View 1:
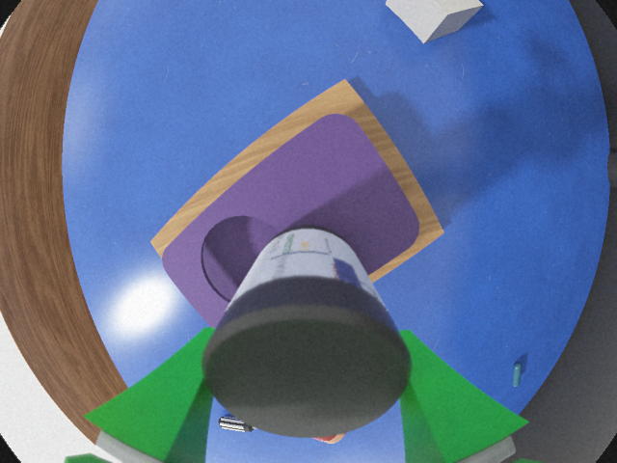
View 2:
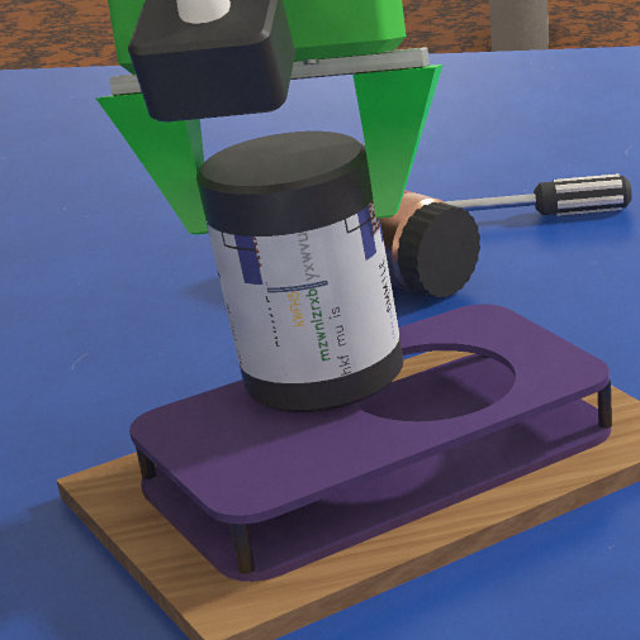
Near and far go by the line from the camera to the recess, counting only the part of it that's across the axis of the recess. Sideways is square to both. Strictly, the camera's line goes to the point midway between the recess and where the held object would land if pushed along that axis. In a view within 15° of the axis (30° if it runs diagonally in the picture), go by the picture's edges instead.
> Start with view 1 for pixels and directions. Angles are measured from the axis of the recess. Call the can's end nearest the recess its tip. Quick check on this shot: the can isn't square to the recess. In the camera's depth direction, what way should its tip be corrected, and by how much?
Toward the camera, 2°

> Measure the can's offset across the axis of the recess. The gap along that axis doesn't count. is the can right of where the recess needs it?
yes

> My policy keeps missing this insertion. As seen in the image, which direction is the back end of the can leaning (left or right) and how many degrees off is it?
Right, 3 degrees

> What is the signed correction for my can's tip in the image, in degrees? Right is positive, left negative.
3°
